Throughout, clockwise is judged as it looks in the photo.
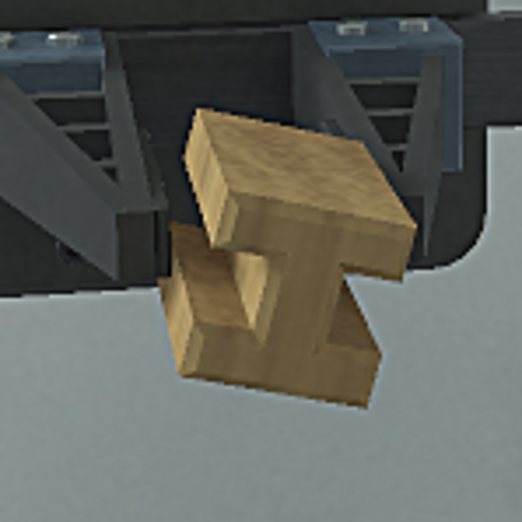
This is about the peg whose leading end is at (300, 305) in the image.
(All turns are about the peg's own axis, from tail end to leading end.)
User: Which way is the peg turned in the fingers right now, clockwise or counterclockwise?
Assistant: Clockwise
